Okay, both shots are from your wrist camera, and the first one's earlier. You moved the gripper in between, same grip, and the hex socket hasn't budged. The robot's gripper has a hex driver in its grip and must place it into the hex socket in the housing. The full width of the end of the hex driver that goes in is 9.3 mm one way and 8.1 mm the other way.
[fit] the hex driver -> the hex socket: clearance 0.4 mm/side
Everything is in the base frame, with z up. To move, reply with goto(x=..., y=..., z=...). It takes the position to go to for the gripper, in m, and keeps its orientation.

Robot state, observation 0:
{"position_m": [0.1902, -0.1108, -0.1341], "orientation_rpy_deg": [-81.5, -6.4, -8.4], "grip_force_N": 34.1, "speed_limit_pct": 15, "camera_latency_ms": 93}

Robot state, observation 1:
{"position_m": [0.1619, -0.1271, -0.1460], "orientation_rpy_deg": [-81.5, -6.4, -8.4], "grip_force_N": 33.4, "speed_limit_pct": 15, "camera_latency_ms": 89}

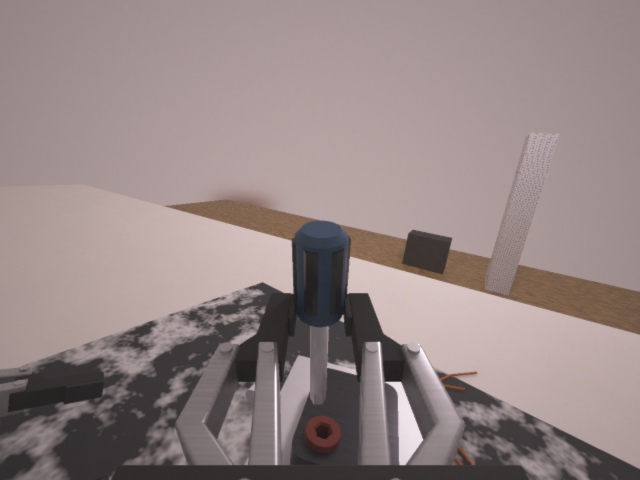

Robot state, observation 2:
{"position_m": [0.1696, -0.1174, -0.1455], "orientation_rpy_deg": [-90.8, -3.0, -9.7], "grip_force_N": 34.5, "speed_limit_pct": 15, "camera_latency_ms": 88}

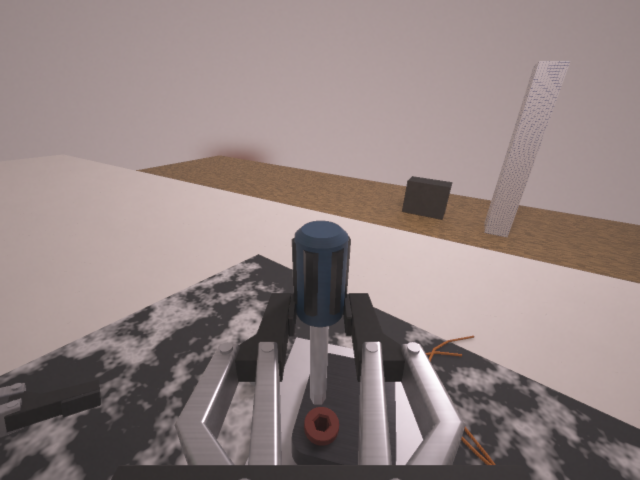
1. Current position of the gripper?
[0.1696, -0.1174, -0.1455]

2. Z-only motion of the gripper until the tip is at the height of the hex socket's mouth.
goto(x=0.1696, y=-0.1174, z=-0.1663)
